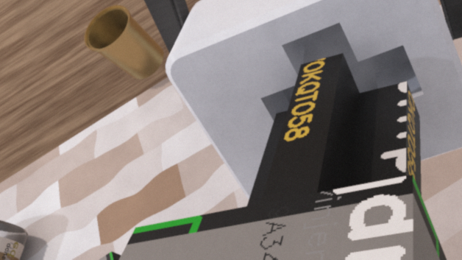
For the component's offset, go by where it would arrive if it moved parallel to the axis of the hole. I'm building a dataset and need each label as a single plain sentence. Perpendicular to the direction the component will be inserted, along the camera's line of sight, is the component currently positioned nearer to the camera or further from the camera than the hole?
It is positioned further from the camera.
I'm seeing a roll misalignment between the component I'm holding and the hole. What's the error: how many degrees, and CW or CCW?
3° CW
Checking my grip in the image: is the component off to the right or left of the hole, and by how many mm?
Right, 1 mm
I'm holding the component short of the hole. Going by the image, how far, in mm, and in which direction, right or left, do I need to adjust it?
1 mm, left
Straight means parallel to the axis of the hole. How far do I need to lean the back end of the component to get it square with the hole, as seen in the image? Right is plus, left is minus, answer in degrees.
7°
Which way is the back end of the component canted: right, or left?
It's canted left.
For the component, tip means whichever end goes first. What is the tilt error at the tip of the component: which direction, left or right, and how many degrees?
Right, 7°
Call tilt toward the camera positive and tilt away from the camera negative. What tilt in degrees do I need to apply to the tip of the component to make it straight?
-2°
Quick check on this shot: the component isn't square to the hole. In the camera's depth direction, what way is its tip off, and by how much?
Toward the camera, 2°
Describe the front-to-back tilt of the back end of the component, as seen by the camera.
Leaning away from the camera
